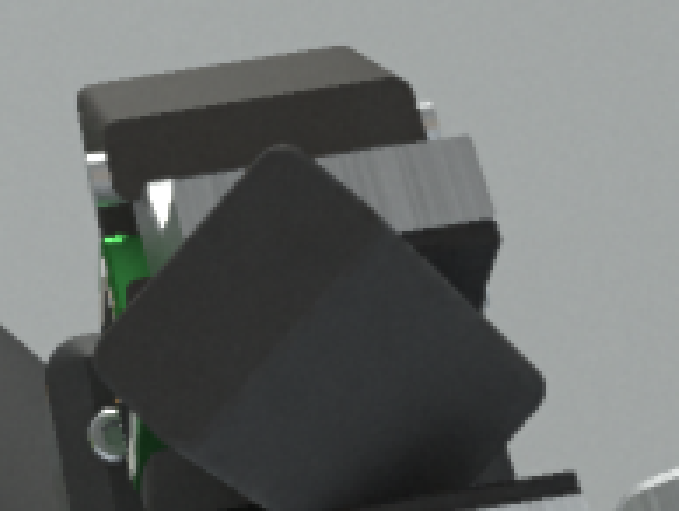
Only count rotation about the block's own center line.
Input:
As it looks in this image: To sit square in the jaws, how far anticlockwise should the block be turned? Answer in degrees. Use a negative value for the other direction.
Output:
-31.5
